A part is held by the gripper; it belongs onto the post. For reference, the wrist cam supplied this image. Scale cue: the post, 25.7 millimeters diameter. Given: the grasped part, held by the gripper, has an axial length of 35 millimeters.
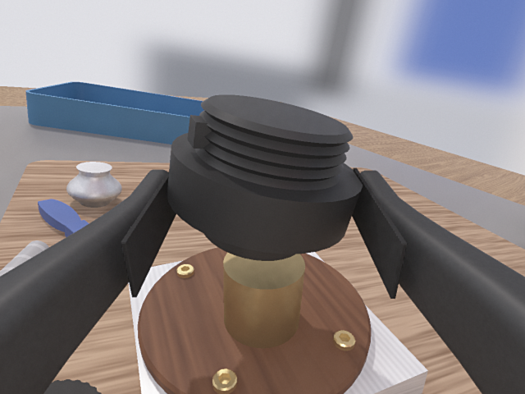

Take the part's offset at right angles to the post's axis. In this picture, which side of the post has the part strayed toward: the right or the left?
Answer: It has strayed toward the left.
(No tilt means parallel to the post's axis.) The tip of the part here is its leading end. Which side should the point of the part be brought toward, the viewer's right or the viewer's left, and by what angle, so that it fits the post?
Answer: The viewer's right, 9°
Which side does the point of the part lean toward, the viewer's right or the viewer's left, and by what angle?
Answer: The viewer's left, 9°
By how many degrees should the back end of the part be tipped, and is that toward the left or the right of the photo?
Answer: 9°, toward the left.
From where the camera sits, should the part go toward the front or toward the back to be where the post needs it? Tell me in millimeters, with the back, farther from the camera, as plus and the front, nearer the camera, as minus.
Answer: +2.6 mm
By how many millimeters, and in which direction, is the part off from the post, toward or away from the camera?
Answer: 2.6 mm toward the camera
